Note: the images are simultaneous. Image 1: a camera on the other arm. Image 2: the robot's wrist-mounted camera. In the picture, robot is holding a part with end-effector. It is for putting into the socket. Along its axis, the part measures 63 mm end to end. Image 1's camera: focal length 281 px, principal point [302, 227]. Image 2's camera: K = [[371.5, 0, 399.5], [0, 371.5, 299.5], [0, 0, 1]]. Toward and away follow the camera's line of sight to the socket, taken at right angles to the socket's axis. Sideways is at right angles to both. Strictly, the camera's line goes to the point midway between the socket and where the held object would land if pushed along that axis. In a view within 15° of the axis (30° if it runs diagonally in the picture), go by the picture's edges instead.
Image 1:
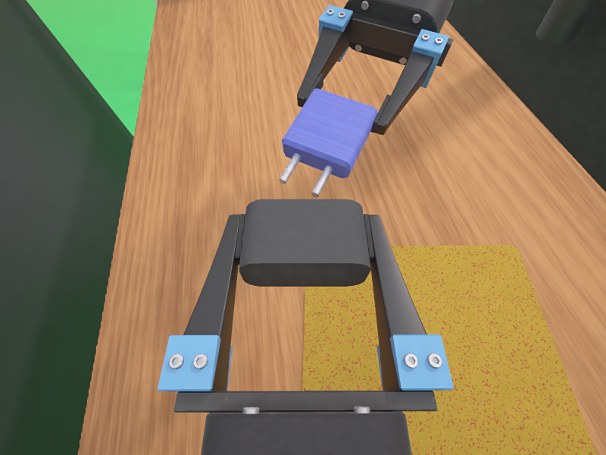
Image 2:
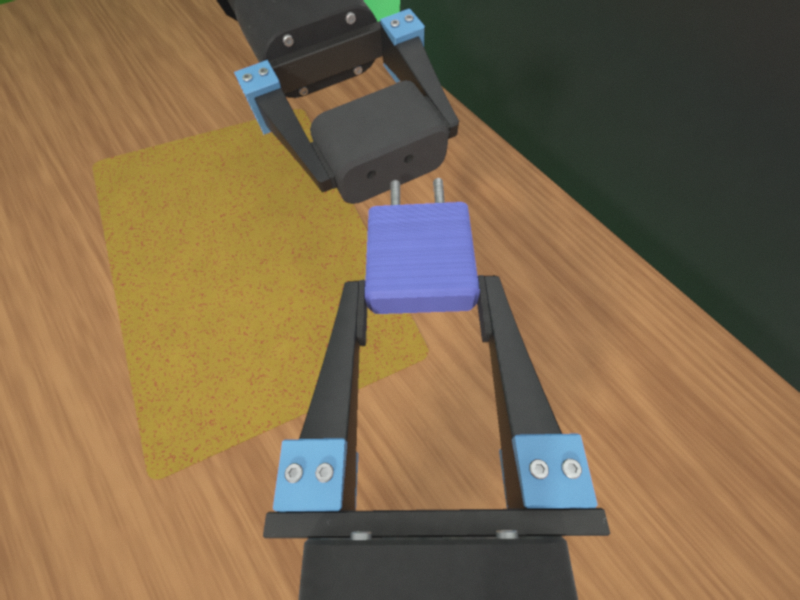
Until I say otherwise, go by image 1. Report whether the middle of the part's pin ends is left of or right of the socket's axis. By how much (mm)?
Left, 6.4 mm
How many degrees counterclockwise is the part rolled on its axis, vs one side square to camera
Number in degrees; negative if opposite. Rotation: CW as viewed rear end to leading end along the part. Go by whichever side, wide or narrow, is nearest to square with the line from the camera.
-17
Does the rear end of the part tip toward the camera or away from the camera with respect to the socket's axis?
Toward
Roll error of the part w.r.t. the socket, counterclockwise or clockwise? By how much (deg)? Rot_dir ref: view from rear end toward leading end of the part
0°
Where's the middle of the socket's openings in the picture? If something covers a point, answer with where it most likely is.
[310, 209]
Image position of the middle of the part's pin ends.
[298, 188]
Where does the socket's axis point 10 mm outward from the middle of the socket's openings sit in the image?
[310, 193]
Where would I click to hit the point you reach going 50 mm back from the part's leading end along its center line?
[336, 121]
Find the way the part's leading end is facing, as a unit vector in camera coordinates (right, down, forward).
[-0.44, 0.83, -0.33]
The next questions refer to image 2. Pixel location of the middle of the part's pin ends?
[416, 182]
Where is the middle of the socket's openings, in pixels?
[390, 166]
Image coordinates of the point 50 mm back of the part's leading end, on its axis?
[420, 275]
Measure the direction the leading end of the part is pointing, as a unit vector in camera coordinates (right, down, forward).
[-0.01, -0.86, 0.50]
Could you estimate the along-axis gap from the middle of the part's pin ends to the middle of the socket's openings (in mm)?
13.3 mm
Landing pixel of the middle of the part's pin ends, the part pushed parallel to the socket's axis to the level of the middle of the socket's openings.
[402, 161]
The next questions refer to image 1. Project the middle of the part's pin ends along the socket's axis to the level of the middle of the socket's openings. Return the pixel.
[298, 209]
